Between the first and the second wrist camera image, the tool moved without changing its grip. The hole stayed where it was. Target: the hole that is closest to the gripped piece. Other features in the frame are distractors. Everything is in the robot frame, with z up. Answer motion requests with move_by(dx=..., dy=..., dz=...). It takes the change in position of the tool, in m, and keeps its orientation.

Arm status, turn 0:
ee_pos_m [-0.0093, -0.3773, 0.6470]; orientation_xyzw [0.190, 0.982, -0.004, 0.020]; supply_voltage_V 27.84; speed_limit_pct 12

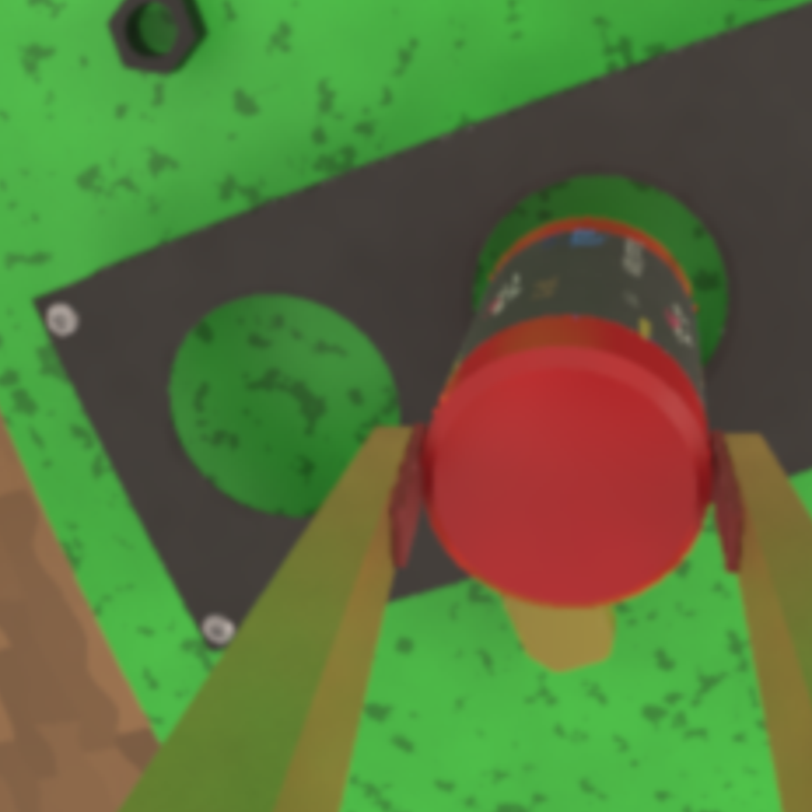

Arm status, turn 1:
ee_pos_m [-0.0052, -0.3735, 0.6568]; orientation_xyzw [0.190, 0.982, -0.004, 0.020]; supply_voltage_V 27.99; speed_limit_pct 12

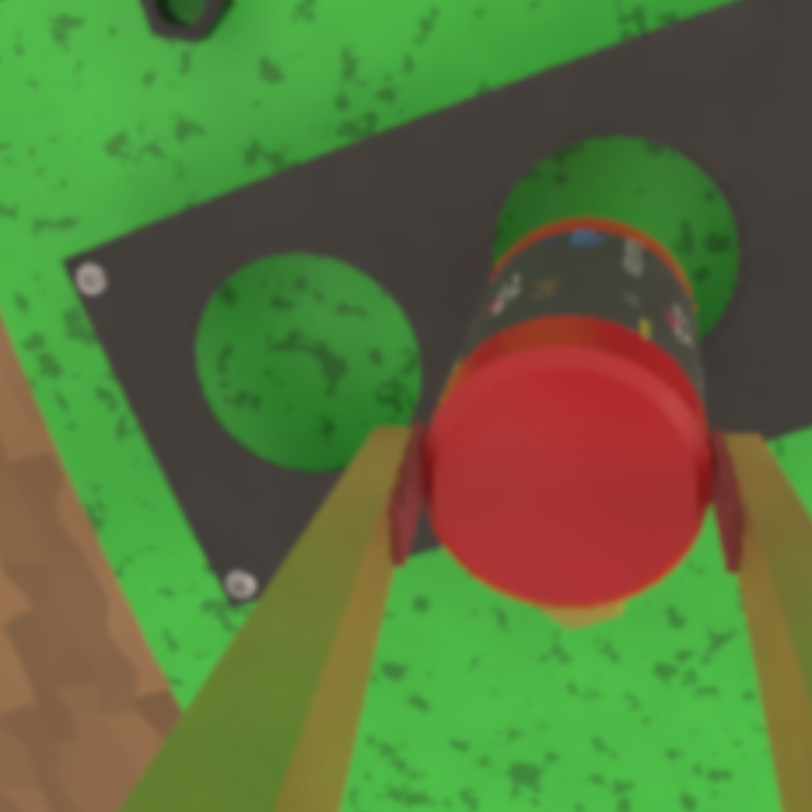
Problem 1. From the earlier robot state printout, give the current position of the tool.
[-0.0052, -0.3735, 0.6568]
